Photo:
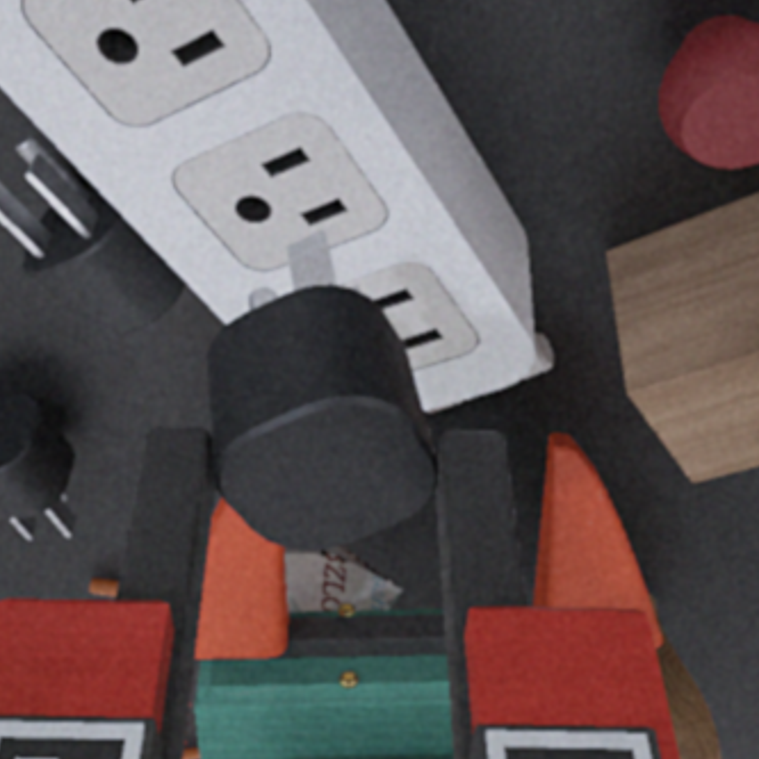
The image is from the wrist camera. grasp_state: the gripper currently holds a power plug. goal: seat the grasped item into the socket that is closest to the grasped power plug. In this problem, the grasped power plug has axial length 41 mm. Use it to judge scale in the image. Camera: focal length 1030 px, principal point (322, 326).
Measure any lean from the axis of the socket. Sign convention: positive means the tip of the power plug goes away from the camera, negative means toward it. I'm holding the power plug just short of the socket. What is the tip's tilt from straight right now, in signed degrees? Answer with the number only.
8
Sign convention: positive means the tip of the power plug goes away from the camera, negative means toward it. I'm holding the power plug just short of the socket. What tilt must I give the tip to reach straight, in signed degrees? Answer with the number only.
-8
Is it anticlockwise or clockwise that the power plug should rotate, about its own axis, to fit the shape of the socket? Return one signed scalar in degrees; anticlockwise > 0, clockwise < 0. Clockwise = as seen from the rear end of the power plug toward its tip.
5
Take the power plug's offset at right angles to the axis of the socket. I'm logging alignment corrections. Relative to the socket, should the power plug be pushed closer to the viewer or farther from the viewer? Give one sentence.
It should be pushed farther from the viewer.
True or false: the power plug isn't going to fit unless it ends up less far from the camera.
False
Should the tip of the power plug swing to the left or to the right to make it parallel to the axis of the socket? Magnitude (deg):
11° right
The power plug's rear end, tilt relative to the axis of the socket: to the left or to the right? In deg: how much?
11° right
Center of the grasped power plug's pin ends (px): (295, 281)
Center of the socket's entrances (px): (280, 198)
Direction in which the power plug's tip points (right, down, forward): [-0.13, -0.66, 0.74]
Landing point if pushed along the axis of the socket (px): (308, 183)
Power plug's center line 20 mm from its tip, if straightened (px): (281, 379)
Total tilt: 14°
